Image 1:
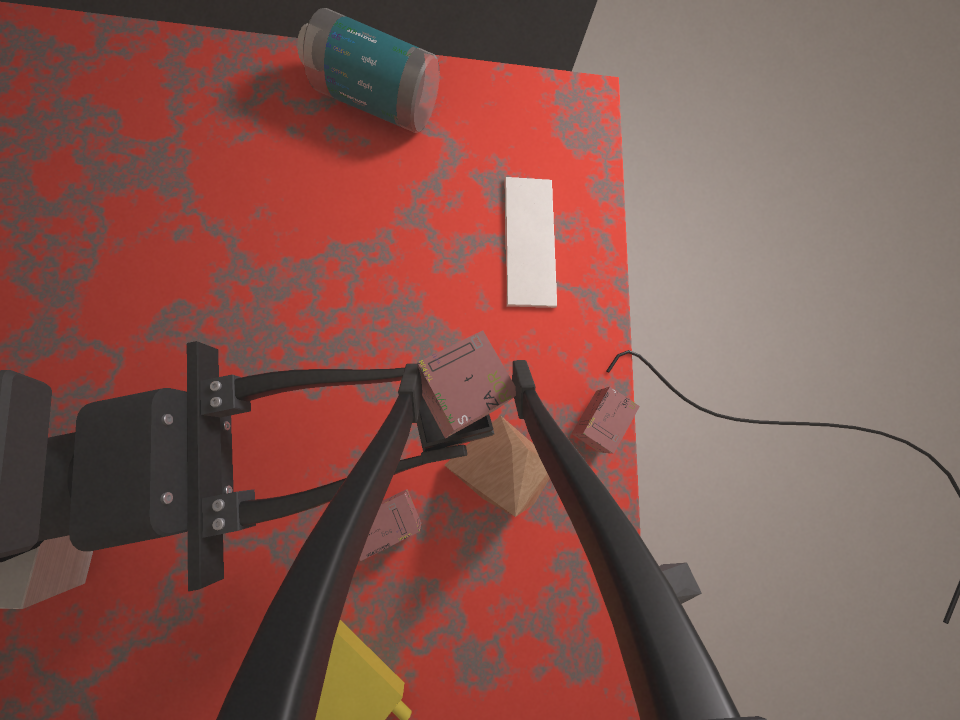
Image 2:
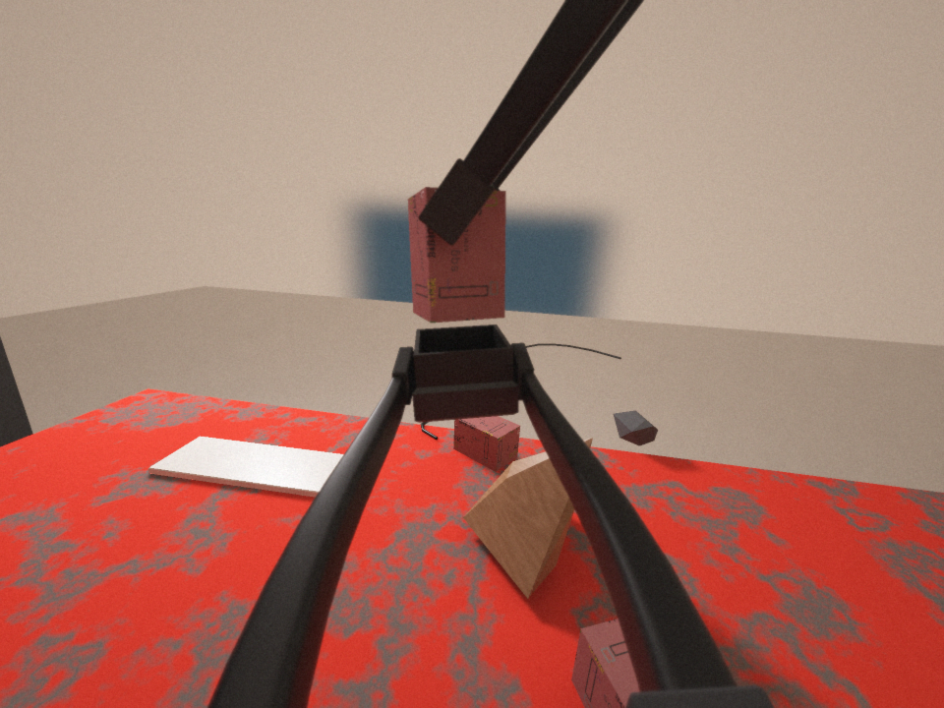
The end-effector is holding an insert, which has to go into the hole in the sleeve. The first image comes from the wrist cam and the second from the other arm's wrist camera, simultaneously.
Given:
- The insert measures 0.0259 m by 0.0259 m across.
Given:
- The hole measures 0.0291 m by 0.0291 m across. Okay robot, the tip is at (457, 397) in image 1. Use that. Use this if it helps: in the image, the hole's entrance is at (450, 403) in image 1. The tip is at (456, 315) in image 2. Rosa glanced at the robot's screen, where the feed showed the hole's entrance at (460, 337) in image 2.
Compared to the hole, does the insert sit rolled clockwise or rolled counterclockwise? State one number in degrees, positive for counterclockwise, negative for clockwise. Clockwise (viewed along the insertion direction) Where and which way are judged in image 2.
15
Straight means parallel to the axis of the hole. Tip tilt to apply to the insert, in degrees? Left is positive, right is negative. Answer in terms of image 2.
-2°
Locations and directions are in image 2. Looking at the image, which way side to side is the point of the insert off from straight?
Left
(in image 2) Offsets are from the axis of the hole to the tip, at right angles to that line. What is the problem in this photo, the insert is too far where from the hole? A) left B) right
A
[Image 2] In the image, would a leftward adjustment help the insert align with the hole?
No
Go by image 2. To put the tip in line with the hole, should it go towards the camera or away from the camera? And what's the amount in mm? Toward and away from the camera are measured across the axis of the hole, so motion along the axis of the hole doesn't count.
towards, 3.1 mm
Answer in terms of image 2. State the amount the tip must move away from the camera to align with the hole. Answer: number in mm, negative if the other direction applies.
-3.1
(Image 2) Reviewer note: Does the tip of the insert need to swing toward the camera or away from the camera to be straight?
The tip needs to swing 5° away from the camera.
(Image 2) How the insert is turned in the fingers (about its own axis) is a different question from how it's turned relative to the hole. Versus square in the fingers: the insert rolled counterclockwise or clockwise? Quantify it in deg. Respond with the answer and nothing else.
counterclockwise, 27 degrees
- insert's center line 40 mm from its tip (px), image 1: (468, 378)
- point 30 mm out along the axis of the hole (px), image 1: (450, 390)
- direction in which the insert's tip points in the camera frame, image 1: [-0.16, 0.26, 0.95]
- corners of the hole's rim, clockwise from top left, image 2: (420, 329), (493, 325), (507, 347), (418, 353)
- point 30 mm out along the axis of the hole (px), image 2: (455, 251)
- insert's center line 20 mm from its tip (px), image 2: (455, 257)
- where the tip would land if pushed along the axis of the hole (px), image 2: (457, 335)
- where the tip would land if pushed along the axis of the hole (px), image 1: (456, 400)
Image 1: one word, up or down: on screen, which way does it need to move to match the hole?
down
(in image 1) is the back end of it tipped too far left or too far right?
right
